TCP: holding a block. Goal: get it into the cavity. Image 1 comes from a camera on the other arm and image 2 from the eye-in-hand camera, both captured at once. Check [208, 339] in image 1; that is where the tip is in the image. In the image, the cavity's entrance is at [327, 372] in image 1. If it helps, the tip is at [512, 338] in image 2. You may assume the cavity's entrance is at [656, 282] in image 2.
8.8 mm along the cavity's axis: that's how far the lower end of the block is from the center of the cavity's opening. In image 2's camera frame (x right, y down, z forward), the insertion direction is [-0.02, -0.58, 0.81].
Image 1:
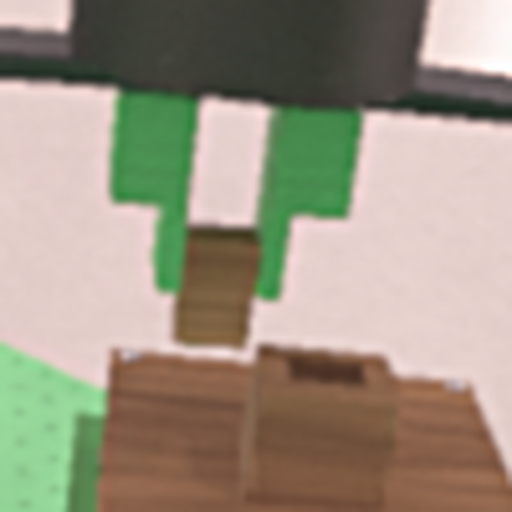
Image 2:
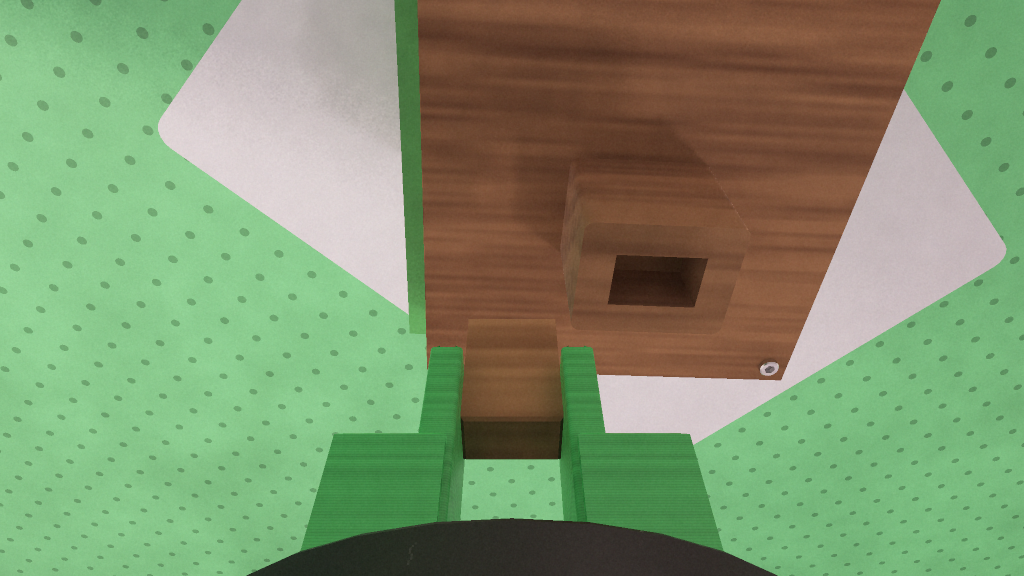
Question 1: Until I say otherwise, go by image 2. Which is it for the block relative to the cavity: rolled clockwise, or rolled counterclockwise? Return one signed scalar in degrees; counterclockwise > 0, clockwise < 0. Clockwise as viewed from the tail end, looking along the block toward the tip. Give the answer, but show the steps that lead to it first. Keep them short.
Across its tip, its midline runs from [472, 338] to [551, 338]
Matched to the cavity, that would run from [472, 336] to [551, 339]
So it's rolled about 3° counterclockwise
Answer: 3
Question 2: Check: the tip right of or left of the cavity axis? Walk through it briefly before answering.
Tip at [512, 338], cavity at [656, 282]
Gap along the axis ≈ 8.8 mm
Pushed straight in, it lands at [511, 309]
Its miss has a component of 148.0 px left
Scale that way ≈ 5.1 px/mm
Offset = 148.0 / 5.1 = 29.0 mm
Answer: Left
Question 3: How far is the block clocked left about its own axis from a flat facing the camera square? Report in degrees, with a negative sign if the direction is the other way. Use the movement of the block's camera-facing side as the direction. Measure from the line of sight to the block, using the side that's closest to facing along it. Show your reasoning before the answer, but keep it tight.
Across its tip, its midline runs from [472, 338] to [551, 338]
Square to the camera, that would run from [472, 338] to [551, 338]
So it's rolled about 0°
Answer: 0
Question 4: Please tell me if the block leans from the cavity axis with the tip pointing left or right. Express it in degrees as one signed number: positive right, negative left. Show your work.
Tip at [512, 338]
20 mm back along its center line: [512, 419]
If it were straight, that would be at [514, 417]
The difference has a component of 2.5 px left
At about 6.08 px/mm, that's 2.5 / 6.08 = 0.4 mm
Its tail end leans asin(0.4 / 20) = 1° that way, so its tip points right
Answer: 1
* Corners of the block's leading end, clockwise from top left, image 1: [172, 327], [240, 331], [245, 350], [175, 346]
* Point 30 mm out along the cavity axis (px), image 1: [348, 247]
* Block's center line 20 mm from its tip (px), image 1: [218, 252]
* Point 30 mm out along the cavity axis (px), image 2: [695, 392]
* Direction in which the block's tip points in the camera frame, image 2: [0.00, -0.60, 0.80]
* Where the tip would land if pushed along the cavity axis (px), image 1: [203, 376]
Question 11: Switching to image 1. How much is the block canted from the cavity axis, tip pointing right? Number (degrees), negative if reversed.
1
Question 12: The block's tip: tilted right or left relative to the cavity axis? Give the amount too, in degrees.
Right, 1 degree
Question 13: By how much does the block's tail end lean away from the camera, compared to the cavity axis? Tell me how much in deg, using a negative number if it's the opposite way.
-1
